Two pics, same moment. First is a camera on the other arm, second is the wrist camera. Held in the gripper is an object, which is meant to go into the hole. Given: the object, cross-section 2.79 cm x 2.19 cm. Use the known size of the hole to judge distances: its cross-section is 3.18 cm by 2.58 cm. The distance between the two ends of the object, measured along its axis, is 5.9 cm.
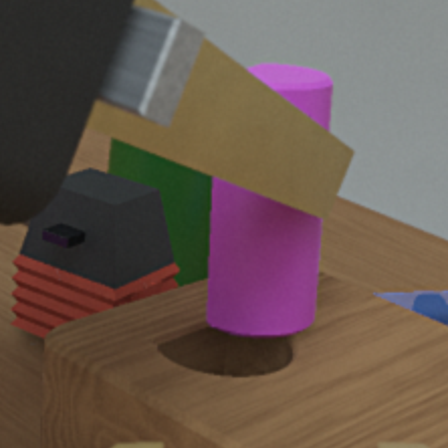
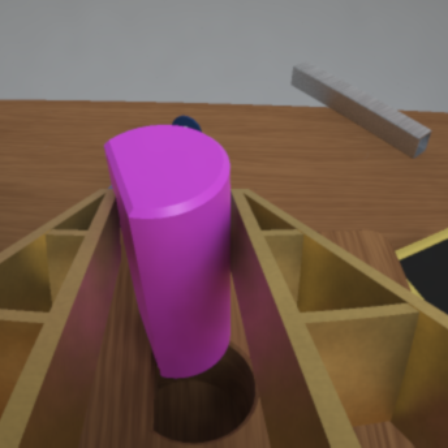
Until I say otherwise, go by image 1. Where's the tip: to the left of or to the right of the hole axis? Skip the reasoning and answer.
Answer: right
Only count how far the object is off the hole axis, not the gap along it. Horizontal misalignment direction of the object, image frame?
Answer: right
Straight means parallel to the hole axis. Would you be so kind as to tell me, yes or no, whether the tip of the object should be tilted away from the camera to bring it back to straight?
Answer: Yes
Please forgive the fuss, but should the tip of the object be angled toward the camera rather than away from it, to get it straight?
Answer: No
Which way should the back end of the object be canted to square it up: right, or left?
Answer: It should be canted right.
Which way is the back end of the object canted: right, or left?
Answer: It's canted left.
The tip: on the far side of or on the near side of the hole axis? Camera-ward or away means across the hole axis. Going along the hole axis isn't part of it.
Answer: far side
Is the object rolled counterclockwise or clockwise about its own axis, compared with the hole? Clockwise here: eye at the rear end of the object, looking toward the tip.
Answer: counterclockwise
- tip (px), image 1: (256, 318)
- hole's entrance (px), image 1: (225, 342)
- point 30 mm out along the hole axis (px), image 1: (239, 221)
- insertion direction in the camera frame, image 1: [-0.12, 0.91, 0.41]
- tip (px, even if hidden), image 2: (178, 335)
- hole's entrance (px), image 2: (193, 385)
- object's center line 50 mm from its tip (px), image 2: (159, 198)
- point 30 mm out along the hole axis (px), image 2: (197, 320)
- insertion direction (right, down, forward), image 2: [0.00, 0.83, 0.56]
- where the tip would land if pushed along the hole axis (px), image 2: (178, 337)
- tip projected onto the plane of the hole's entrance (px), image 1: (256, 321)
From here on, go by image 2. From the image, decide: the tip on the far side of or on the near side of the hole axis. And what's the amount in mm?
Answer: far side, 14.7 mm
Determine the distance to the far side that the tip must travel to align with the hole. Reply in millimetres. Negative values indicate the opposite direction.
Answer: -14.7
